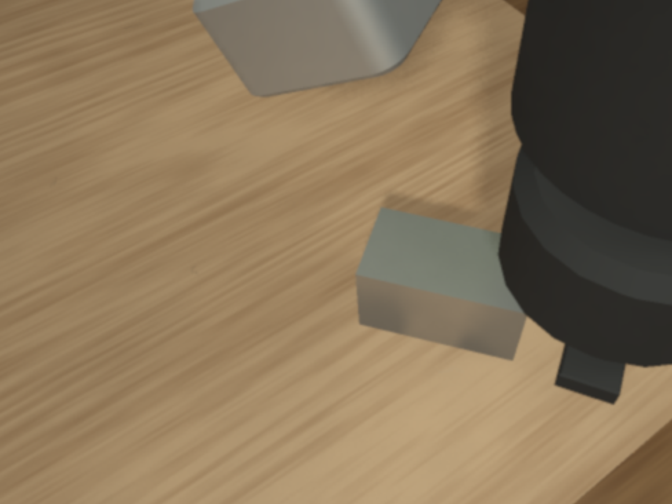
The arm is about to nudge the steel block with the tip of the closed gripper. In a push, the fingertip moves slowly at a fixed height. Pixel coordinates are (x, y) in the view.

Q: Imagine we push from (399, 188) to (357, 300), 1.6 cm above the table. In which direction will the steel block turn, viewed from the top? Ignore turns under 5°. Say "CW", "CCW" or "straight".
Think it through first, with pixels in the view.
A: In the view, it goes mostly down.
The center of mass is at (447, 284).
The push's line passes left of the center of mass.
Pushing down, left of the center of mass, turns it counterclockwise.
Answer: CCW
